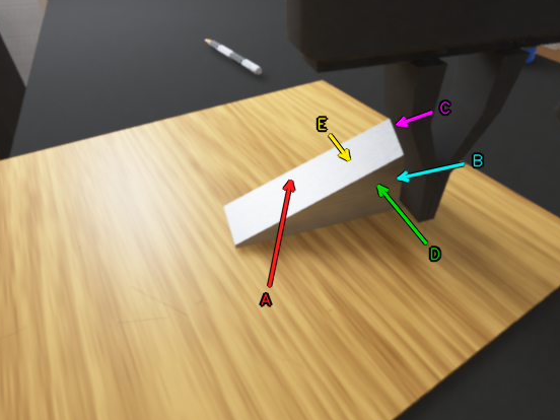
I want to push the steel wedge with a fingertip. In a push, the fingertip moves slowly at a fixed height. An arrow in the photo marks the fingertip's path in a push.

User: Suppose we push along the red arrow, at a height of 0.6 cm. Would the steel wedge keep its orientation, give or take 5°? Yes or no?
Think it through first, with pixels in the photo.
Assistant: The push goes from [269, 285] to [290, 181].
In the photo, it goes mostly up.
The center of mass is at [351, 180]. Projected to the push's height, it's at [350, 193].
The push's line passes left of the center of mass.
Pushing up, left of the center of mass, turns it clockwise.
Answer: No
